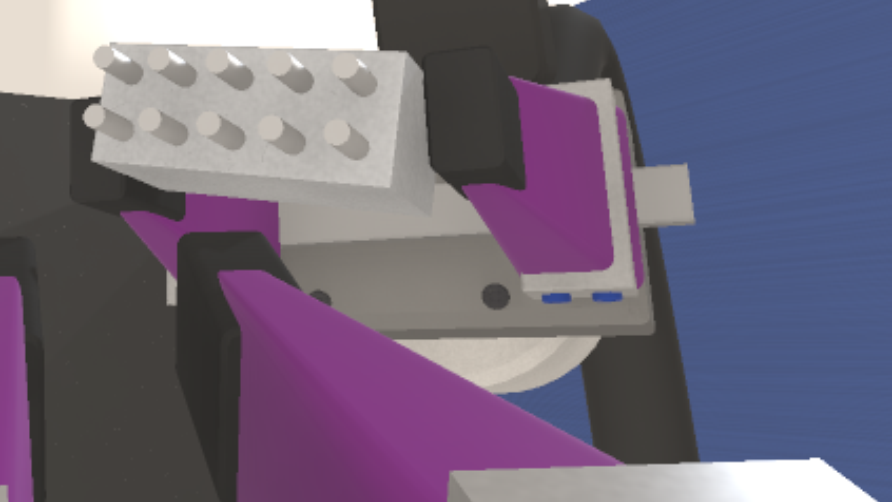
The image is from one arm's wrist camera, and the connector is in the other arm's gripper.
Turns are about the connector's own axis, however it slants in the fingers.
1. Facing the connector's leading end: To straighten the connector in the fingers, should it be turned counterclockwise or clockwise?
Counterclockwise
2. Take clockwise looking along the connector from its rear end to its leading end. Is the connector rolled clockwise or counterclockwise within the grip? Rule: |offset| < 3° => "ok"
Counterclockwise
